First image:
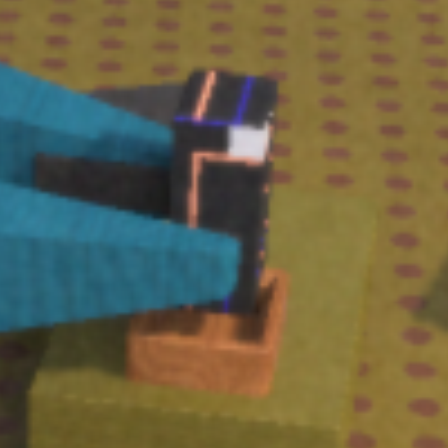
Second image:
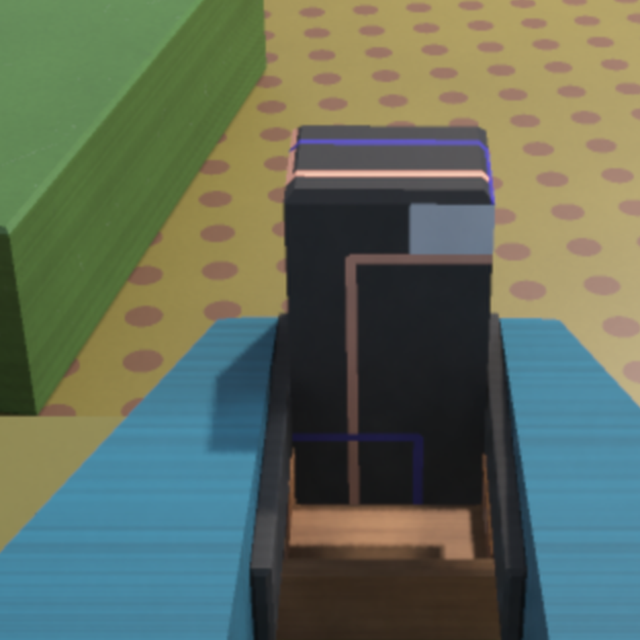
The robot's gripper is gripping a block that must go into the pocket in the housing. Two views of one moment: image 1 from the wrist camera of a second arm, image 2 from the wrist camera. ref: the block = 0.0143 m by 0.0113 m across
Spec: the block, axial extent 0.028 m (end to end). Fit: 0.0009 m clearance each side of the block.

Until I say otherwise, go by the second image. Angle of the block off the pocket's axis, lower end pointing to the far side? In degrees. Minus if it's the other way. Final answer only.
0

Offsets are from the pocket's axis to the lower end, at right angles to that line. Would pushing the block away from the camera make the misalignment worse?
Yes

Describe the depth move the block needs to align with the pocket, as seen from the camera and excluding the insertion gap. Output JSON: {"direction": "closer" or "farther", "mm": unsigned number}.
{"direction": "closer", "mm": 0.7}

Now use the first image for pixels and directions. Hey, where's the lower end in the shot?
[216, 288]

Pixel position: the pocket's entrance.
[210, 300]

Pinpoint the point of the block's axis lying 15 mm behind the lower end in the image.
[222, 185]

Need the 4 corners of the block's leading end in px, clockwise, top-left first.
[186, 260], [258, 269], [246, 316], [171, 308]

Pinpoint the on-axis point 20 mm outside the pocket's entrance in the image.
[217, 164]

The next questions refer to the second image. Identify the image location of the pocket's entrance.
[387, 491]

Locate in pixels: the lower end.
[388, 465]

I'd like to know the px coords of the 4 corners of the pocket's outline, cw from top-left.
[292, 440], [483, 441], [492, 545], [283, 545]

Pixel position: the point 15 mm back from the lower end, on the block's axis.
[389, 308]

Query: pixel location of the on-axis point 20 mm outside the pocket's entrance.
[388, 279]

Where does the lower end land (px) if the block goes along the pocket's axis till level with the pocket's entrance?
[388, 485]

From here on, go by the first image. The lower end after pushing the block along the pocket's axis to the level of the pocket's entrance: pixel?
[215, 301]
